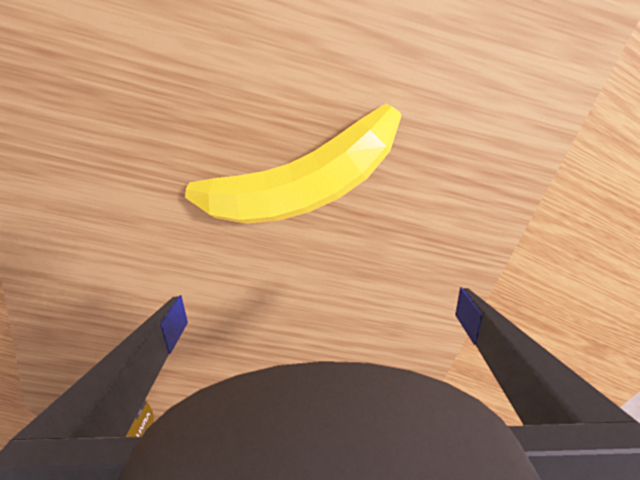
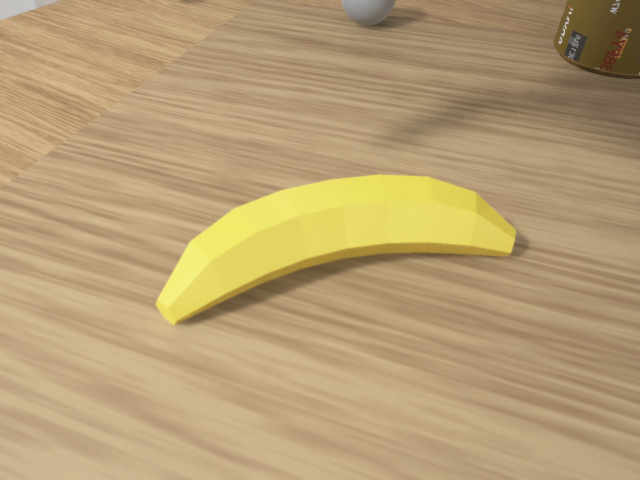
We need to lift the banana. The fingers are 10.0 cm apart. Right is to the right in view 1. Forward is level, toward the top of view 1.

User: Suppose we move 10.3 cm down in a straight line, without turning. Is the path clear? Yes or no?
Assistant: No
